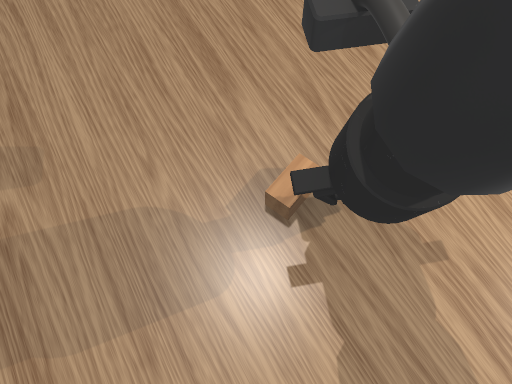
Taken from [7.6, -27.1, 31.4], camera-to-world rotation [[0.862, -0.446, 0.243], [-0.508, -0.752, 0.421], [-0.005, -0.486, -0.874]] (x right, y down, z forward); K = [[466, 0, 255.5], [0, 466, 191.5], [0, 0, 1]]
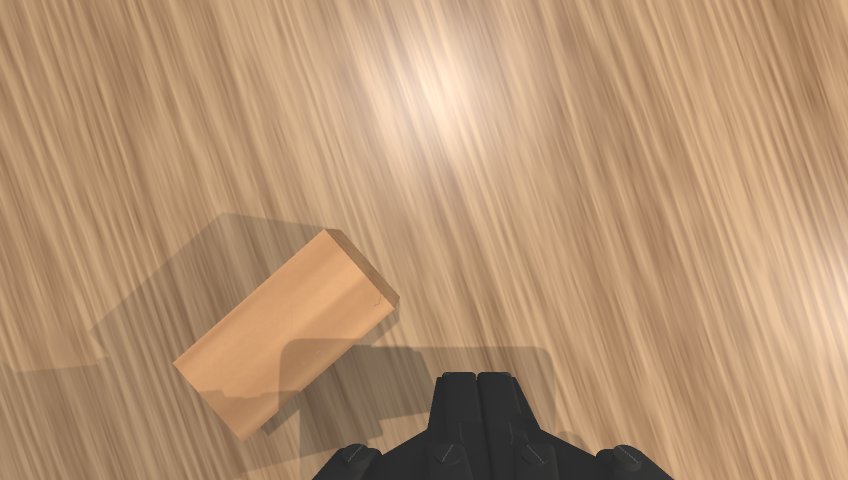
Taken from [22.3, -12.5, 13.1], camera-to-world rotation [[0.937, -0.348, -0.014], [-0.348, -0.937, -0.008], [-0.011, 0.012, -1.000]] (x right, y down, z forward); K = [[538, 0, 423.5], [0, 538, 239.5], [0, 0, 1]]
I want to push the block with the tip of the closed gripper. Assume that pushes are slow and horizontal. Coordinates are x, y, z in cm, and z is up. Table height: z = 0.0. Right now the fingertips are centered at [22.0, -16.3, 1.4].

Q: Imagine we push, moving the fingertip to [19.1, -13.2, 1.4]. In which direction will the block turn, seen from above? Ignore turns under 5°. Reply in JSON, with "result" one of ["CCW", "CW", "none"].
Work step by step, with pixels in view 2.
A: The push goes from [475, 402] to [302, 314].
In view 2, it goes mostly left.
The center of mass is at [295, 327]. Projected to the push's height, it's at [291, 330].
The push's line passes above the center of mass.
Pushing left, above the center of mass, turns it counterclockwise.
Answer: {"result": "CCW"}

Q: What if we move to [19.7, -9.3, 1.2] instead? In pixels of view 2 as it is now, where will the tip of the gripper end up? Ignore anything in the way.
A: [269, 139]
